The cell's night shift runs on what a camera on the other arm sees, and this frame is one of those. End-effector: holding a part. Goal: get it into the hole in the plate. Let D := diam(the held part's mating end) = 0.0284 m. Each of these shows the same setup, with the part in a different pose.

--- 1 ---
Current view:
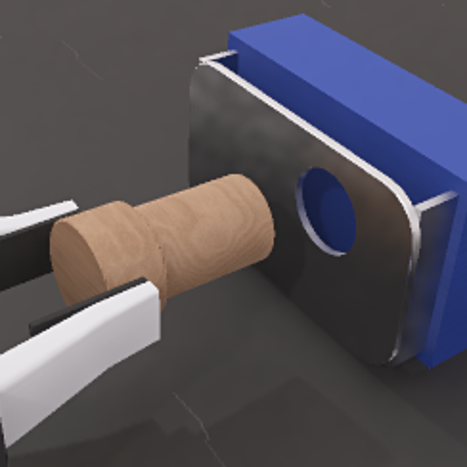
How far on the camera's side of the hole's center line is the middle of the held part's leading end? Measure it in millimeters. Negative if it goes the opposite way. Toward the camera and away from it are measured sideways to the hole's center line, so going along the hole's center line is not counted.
-7.7

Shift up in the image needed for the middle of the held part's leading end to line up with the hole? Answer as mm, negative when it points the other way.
-7.4

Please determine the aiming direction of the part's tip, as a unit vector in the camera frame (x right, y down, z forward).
[0.79, -0.30, 0.54]

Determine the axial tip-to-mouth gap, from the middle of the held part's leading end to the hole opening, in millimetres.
23.7

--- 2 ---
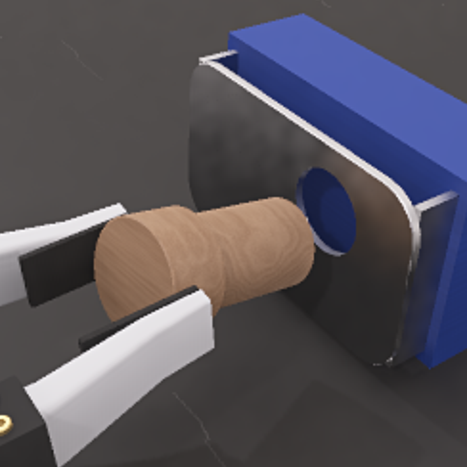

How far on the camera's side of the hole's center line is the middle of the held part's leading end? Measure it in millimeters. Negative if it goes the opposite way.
-4.6

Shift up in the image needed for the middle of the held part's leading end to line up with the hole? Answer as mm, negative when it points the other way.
3.6

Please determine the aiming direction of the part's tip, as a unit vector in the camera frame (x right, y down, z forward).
[0.70, -0.16, 0.70]

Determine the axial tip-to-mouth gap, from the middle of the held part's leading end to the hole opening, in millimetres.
17.1

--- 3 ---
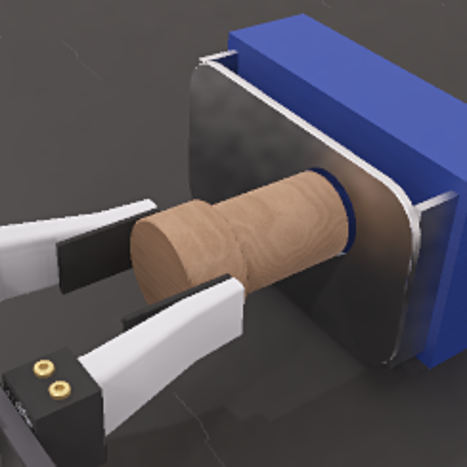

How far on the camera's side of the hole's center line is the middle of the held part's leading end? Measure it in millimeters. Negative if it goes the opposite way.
0.0

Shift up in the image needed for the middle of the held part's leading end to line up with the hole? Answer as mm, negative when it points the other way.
0.0

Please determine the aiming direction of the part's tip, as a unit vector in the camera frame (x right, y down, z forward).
[0.80, -0.31, 0.51]

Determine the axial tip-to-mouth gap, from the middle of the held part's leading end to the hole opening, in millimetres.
2.7

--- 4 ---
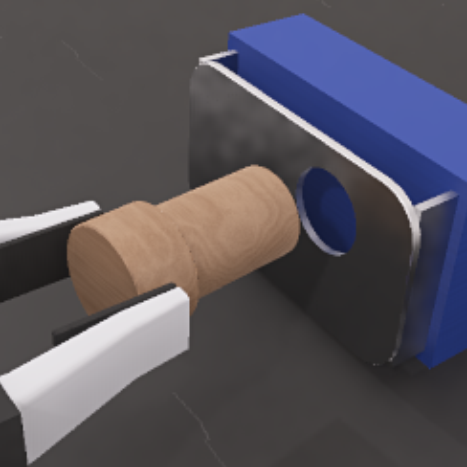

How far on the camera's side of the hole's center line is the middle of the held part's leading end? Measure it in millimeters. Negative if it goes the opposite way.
6.3

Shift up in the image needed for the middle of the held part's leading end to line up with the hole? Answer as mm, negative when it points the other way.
-6.9

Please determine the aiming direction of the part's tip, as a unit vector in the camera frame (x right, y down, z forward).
[0.74, -0.35, 0.58]

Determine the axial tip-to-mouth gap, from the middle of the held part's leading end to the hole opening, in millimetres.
24.3

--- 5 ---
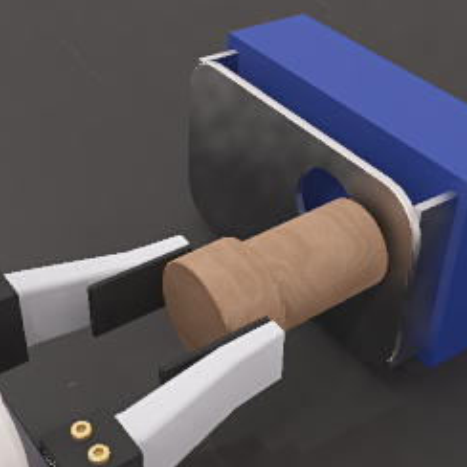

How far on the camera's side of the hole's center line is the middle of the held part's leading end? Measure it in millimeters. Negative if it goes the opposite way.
11.7

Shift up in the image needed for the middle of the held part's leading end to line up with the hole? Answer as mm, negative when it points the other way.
12.3

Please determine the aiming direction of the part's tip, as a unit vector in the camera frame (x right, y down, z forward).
[0.80, -0.36, 0.48]

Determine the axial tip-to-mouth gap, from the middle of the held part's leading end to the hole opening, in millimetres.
2.2

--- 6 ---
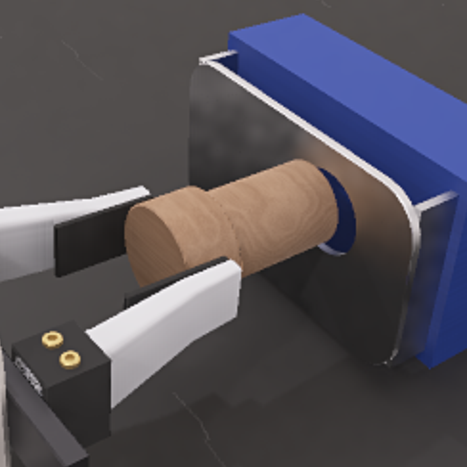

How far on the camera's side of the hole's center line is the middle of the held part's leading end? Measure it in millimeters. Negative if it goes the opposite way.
-6.0

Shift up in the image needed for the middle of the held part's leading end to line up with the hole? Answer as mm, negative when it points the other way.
-5.0

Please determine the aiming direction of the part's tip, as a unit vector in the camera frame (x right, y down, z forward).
[0.78, -0.31, 0.54]

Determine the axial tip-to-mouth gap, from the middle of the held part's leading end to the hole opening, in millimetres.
0.7

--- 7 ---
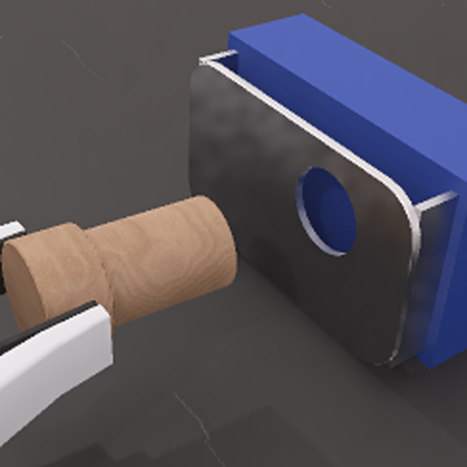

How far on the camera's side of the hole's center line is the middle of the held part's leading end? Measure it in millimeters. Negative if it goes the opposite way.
-4.1

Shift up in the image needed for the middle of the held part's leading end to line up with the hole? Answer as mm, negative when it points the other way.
-4.3

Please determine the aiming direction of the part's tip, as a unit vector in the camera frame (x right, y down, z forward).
[0.83, -0.27, 0.48]

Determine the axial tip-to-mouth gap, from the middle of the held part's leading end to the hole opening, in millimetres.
39.8

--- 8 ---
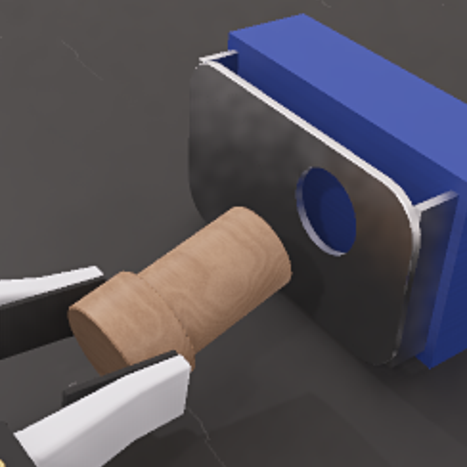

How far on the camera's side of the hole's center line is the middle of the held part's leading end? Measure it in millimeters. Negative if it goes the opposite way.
-1.9

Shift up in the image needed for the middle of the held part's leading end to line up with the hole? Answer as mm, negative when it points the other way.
2.3

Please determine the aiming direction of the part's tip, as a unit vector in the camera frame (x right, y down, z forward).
[0.73, -0.52, 0.44]

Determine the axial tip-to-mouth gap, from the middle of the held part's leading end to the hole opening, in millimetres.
26.4
